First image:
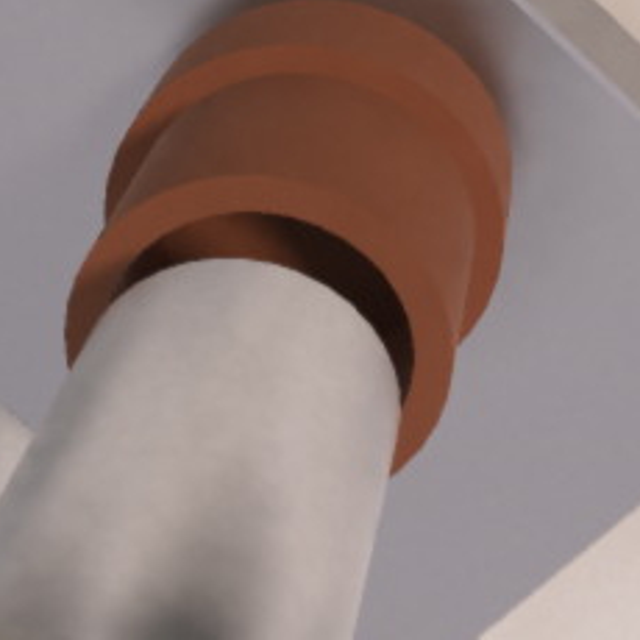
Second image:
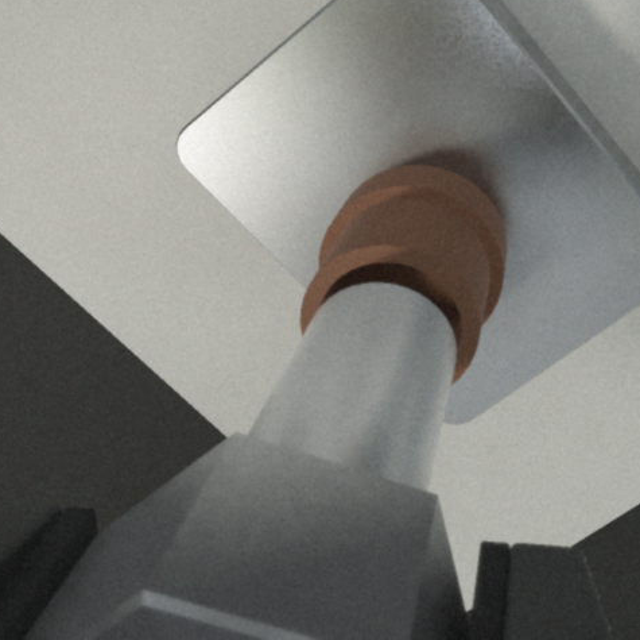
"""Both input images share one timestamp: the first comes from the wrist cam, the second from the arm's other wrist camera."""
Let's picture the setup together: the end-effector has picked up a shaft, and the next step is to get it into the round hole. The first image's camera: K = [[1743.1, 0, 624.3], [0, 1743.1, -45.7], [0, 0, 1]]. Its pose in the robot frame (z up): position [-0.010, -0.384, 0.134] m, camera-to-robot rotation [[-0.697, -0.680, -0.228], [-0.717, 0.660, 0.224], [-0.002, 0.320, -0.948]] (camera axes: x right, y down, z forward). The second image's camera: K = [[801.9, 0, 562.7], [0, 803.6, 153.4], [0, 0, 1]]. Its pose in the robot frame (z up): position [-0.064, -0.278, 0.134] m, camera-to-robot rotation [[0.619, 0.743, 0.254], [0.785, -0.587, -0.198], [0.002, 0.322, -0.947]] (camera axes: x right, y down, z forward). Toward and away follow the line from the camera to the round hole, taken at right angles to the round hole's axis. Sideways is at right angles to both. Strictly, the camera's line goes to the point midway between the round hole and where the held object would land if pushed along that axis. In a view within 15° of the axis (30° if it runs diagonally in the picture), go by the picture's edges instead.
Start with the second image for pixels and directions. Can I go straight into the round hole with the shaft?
Yes. It's lined up and straight, so slide it straight in.
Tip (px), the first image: (239, 402)
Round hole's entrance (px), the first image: (259, 351)
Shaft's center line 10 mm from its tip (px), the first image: (197, 511)
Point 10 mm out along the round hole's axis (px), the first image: (222, 450)
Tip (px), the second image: (382, 349)
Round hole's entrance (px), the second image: (390, 327)
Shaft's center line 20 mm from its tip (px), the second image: (339, 461)
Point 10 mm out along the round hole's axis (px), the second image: (372, 372)
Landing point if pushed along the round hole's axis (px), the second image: (390, 326)
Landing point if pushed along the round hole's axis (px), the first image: (258, 352)
